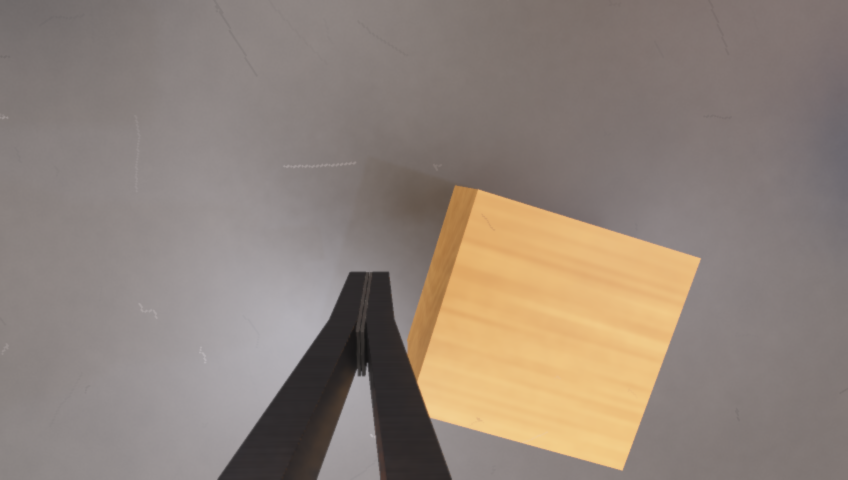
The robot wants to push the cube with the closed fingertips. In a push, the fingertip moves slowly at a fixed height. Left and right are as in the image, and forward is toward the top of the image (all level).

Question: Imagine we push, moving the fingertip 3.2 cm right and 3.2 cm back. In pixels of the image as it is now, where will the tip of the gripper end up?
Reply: (484, 400)

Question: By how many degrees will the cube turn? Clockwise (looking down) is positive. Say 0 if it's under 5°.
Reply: -37
